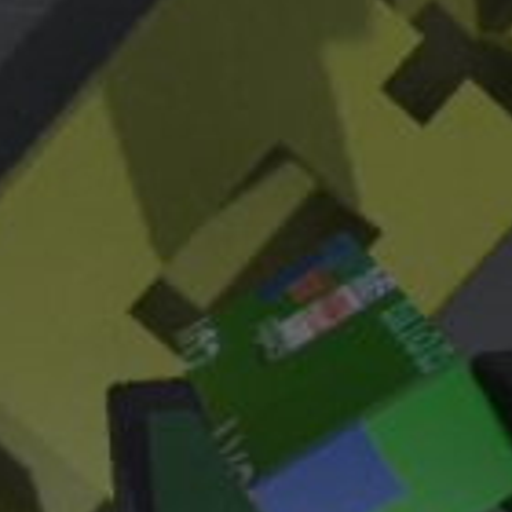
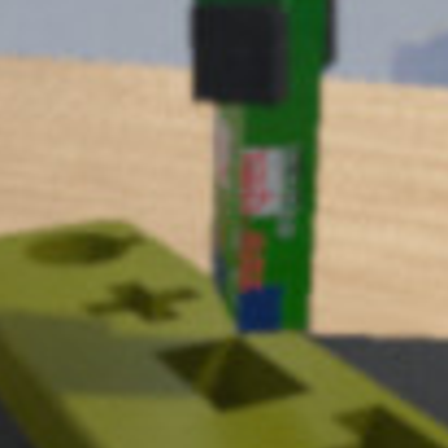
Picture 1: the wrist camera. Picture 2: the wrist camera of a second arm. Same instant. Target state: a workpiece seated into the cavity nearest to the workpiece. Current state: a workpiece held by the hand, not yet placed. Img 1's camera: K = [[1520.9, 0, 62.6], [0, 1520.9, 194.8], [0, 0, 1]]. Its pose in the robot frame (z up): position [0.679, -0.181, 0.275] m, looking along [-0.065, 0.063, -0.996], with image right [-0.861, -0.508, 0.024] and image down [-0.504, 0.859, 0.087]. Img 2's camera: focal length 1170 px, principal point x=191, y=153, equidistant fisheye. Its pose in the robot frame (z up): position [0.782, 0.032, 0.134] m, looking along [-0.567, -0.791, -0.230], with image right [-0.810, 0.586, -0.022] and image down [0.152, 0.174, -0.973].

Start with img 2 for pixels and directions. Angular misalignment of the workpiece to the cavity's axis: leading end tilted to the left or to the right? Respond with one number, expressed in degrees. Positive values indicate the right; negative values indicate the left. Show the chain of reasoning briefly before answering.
Leading end at x=258, y=304
30 mm back along its center line: x=262, y=181
If it were straight, that would be at x=257, y=178
The difference has a component of 5.1 px to the right
At about 4.47 px/mm, that's 5.1 / 4.47 = 1.1 mm
Its back end leans asin(1.1 / 30) = 2° that way, so its leading end points to the left
Answer: -2

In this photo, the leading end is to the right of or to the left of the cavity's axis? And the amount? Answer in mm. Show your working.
Leading end at x=258, y=304, cavity at x=229, y=371
Gap along the axis ≈ 16.5 mm
Pushed straight in, it lands at x=258, y=370
Its miss has a component of 28.9 px to the right
Scale that way ≈ 4.23 px/mm
Offset = 28.9 / 4.23 = 6.8 mm
Answer: right, 6.8 mm

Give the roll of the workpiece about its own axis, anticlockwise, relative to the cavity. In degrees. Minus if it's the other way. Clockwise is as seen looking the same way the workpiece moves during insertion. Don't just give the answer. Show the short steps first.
Across its leading end, its midline runs from x=226, y=306 to x=289, y=302
Matched to the cavity, that would run from x=229, y=310 to x=286, y=299
So it's rolled about 16° clockwise
Answer: -16

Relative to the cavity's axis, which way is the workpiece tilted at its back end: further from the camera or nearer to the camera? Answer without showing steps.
nearer

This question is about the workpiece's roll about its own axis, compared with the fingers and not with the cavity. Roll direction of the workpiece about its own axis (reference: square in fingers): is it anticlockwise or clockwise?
anticlockwise
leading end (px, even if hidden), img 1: x=288, y=325
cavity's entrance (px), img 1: x=254, y=272
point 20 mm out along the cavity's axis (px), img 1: x=274, y=289
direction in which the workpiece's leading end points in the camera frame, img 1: [0.03, -0.15, 0.99]
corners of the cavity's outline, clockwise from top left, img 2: x=150, y=352, x=236, y=334, x=314, y=391, x=220, y=413
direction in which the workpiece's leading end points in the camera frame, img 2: [-0.01, 0.95, 0.30]
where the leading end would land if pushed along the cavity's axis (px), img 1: x=271, y=308
